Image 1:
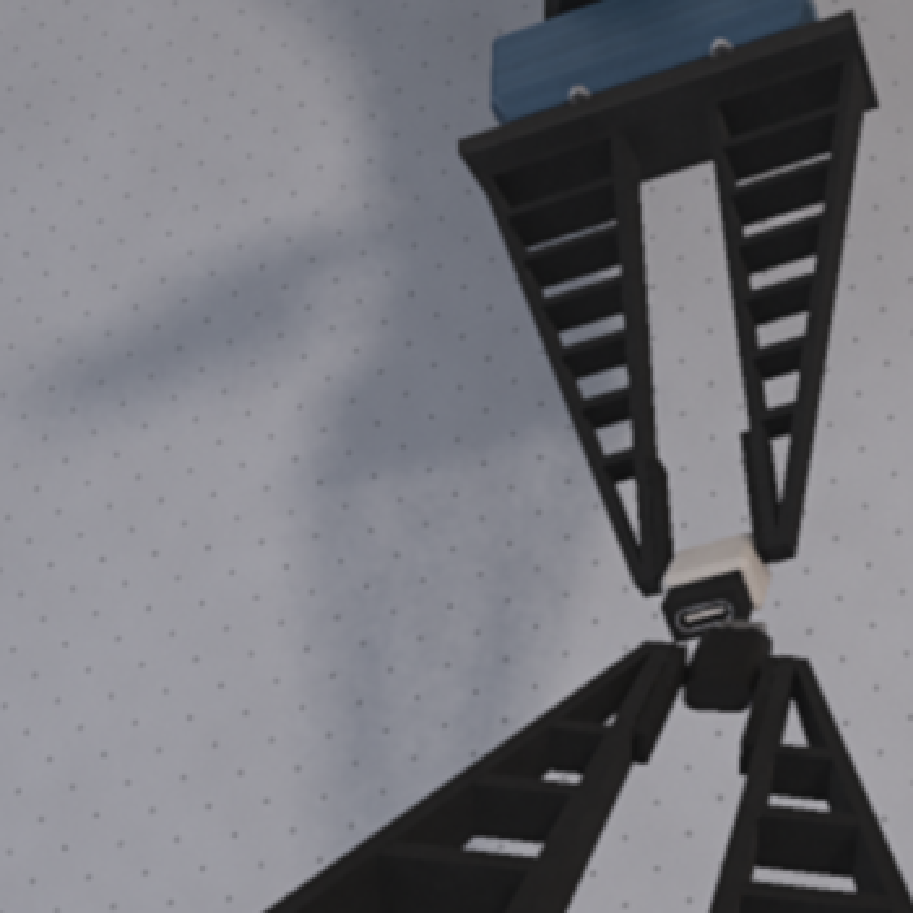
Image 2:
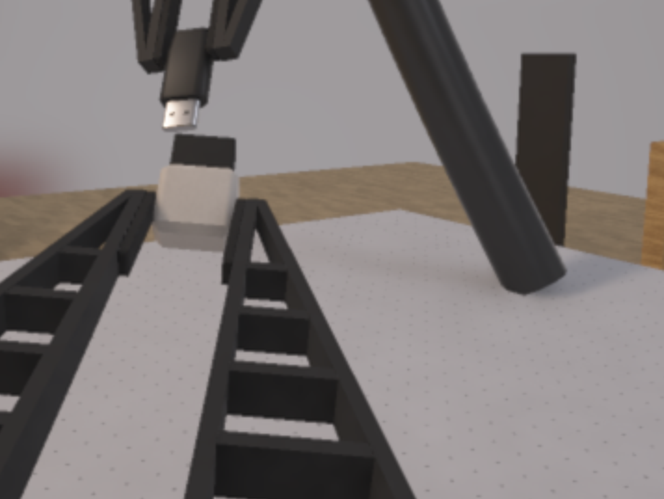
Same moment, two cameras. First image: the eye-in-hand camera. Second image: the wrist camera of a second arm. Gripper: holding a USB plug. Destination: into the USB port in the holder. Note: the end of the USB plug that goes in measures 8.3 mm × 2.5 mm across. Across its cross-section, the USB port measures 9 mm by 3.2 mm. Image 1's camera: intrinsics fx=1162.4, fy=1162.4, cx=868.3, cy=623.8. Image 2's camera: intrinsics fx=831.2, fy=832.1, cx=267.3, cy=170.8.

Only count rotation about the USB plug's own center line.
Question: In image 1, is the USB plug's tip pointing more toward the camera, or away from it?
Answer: Away

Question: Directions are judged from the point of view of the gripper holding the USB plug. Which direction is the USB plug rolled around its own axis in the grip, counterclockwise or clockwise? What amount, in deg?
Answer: 4 deg counterclockwise
